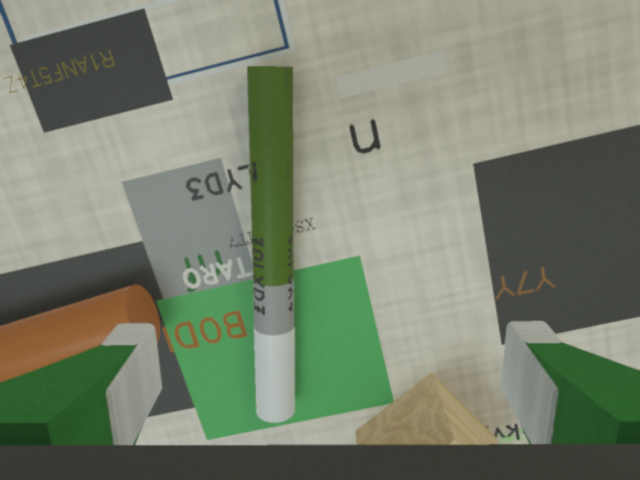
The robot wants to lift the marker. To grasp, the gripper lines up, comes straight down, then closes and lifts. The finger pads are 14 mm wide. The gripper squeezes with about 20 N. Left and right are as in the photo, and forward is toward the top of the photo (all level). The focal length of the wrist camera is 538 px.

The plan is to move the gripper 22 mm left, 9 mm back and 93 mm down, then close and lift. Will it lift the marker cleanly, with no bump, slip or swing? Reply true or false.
true

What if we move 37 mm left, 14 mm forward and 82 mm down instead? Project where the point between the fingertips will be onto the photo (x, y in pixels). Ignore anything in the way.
(226, 205)

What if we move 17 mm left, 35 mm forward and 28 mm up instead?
(220, 251)

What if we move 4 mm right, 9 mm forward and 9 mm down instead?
(345, 305)

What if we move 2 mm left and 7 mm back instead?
(320, 383)

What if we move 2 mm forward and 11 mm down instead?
(330, 324)

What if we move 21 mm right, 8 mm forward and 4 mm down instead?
(425, 314)

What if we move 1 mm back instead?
(330, 360)

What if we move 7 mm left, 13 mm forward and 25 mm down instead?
(302, 263)
